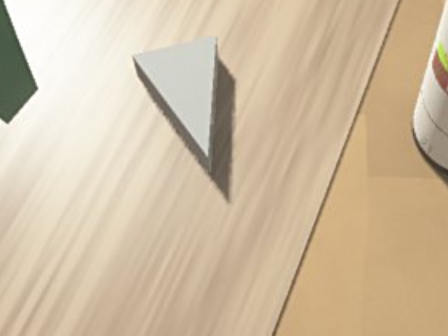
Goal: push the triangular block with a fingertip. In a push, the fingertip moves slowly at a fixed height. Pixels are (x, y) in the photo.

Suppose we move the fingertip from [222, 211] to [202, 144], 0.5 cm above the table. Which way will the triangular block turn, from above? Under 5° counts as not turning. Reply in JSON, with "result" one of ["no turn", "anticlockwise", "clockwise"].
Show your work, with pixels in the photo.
In the photo, it goes mostly up.
The center of mass is at [186, 90]. Projected to the push's height, it's at [187, 94].
The push's line passes through the center of mass.
Pushing up, through the center of mass, slides it with almost no turn.
Answer: {"result": "no turn"}
